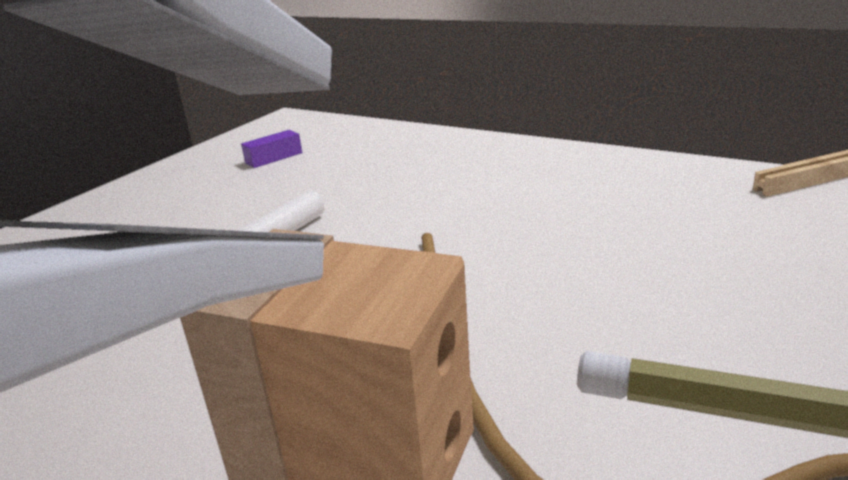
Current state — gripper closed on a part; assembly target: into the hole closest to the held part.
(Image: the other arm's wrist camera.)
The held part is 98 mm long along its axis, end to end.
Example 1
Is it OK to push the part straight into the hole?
Yes. It's lined up and straight, so slide it straight in.

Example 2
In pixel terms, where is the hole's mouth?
(446, 348)

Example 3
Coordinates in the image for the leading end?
(579, 370)

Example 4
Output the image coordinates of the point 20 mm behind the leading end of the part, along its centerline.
(683, 387)

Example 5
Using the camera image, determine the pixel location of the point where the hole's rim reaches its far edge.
(454, 349)

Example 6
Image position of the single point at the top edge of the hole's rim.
(451, 321)

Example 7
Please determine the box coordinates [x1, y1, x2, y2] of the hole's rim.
[437, 321, 455, 375]

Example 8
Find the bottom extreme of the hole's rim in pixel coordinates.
(442, 375)

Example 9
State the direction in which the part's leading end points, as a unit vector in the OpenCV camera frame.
[-0.93, -0.10, 0.34]

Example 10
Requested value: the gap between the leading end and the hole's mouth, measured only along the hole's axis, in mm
28

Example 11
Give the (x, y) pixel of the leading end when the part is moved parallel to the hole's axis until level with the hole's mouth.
(447, 348)
